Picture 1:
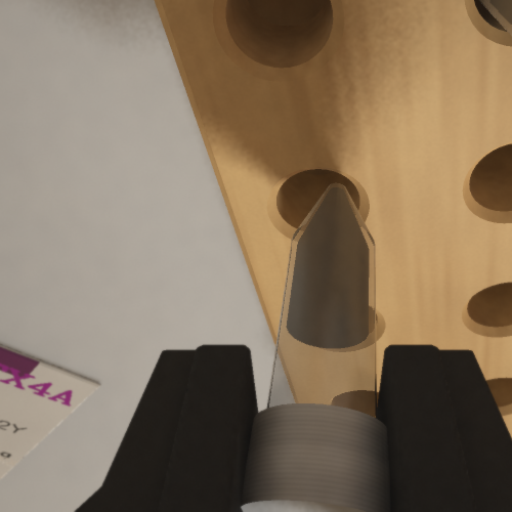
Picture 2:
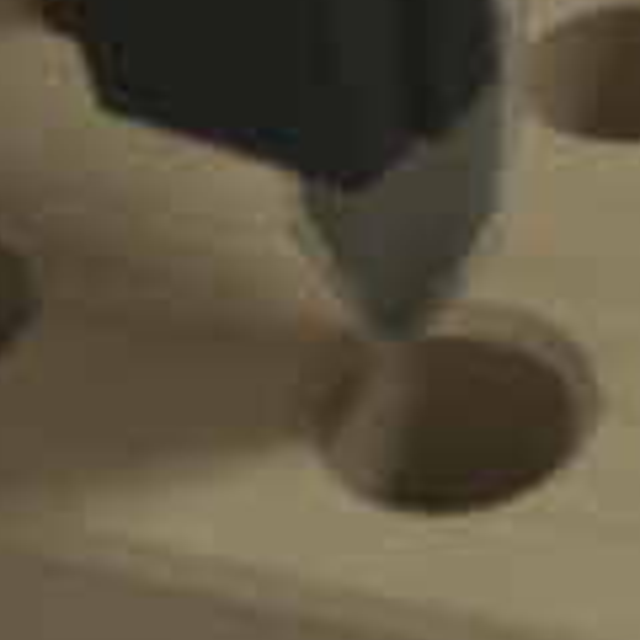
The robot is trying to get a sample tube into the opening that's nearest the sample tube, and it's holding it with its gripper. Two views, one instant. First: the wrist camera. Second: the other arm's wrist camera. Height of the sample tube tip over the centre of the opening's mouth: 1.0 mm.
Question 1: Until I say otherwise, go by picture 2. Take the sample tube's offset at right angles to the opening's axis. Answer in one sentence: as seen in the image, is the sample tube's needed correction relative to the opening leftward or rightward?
Its needed correction is rightward.
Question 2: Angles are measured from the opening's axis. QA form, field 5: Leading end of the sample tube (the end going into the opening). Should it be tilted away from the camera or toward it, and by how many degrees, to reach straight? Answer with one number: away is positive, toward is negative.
-9°
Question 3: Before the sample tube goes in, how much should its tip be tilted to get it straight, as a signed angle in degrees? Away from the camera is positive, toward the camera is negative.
-9°
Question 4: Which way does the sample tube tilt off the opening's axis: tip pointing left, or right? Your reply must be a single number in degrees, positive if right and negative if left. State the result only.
-5
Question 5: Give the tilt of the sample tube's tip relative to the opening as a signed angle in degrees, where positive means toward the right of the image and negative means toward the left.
-5°
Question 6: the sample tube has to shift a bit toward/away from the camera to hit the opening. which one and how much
toward, 6 mm
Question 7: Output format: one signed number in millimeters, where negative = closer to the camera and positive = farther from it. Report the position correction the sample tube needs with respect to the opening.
-6
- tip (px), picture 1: (336, 189)
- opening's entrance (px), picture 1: (318, 208)
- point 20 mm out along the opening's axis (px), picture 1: (318, 294)
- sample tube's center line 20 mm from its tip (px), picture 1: (330, 288)
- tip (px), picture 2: (394, 332)
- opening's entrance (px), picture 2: (443, 403)
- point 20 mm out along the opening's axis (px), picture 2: (421, 145)
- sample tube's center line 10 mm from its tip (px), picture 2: (397, 225)
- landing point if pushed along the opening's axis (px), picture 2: (395, 344)
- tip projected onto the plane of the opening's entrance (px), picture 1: (336, 186)
